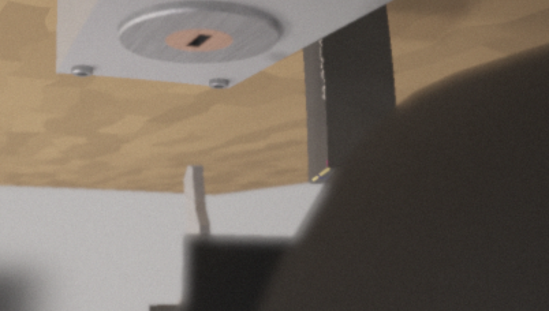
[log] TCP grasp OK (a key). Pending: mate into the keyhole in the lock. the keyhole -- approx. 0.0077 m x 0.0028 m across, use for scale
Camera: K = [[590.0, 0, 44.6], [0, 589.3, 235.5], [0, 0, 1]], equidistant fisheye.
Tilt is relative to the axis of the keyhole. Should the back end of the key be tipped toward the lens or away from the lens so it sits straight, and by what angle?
Toward the lens, 14°
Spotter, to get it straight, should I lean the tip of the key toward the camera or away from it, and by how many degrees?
Away from the camera, 14°
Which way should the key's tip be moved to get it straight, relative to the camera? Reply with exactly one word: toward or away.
away
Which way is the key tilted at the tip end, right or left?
Left
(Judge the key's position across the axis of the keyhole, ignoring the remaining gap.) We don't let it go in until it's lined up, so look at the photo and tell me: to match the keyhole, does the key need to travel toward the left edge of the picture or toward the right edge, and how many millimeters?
Toward the right edge, 1.1 mm
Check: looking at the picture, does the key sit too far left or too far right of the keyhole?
Too far left
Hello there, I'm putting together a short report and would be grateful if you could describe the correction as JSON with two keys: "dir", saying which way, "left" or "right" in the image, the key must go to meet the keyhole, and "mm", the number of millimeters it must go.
{"dir": "right", "mm": 1.1}
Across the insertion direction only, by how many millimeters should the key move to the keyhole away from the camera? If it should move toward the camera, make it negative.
-2.4 mm
